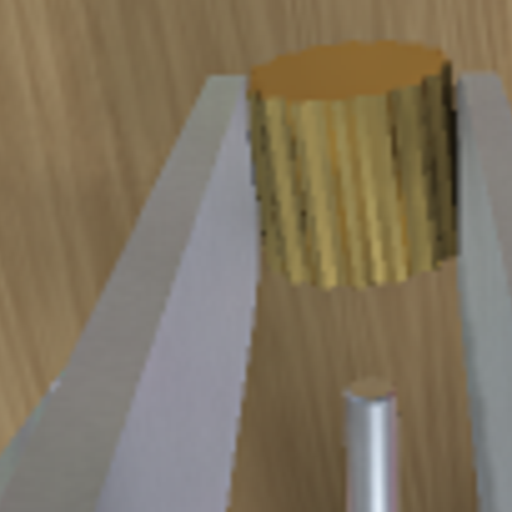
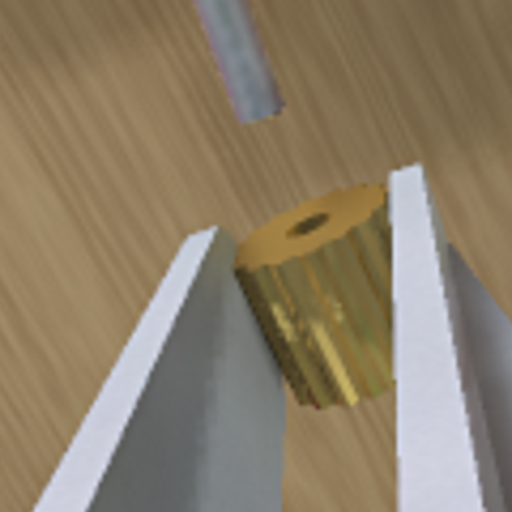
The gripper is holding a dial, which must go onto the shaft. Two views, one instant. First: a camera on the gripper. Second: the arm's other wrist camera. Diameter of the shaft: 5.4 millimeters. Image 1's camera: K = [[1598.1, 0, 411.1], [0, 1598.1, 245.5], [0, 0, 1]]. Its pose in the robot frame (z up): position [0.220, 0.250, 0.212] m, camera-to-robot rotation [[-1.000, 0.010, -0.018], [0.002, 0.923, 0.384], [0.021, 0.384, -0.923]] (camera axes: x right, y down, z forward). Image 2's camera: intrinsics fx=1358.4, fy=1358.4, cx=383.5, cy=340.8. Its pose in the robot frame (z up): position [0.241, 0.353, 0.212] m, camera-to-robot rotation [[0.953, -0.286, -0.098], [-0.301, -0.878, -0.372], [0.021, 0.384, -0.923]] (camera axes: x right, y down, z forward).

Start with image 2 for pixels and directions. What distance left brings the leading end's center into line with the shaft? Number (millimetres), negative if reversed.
0.7

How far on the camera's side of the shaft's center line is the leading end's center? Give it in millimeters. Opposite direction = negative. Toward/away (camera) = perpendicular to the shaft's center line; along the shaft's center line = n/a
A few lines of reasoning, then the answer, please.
Image 2: leading end at [308, 225], shaft at [262, 117]
Image 1: leading end at [366, 247], shaft at [370, 387]
Let g be the gap along the axis, d the offset away from image 2's camera, and s the offset to the right in image 2
s ≈ 0.7 mm
In image 2 it looks 12.8 mm out along the axis: 0.98 g - 0.2 d = 12.8
In image 1 it looks 13.8 mm out along the axis: 0.89 g + 0.46 d + 0.07 s = 13.8
Solving: g = 13.7 mm, d = 3.3 mm
So: -3.3

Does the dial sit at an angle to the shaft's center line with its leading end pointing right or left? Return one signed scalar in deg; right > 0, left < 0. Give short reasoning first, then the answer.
Leading end at [308, 225]
10 mm back along its center line: [344, 301]
If it were straight, that would be at [336, 304]
The difference has a component of 8.8 px right
At about 8.74 px/mm, that's 8.8 / 8.74 = 1.0 mm
Its tail end leans asin(1.0 / 10) = 6° that way, so its leading end points left
So: -6
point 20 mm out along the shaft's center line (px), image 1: [368, 200]
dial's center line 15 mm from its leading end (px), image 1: [348, 101]
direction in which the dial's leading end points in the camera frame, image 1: [0.10, 0.92, 0.38]
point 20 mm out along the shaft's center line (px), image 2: [323, 286]
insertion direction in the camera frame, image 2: [-0.30, -0.88, -0.37]
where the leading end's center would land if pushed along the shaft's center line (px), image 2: [266, 109]
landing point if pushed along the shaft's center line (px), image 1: [368, 372]

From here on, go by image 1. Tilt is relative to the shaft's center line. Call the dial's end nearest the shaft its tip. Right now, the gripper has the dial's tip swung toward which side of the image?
Right

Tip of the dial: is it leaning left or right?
Right.
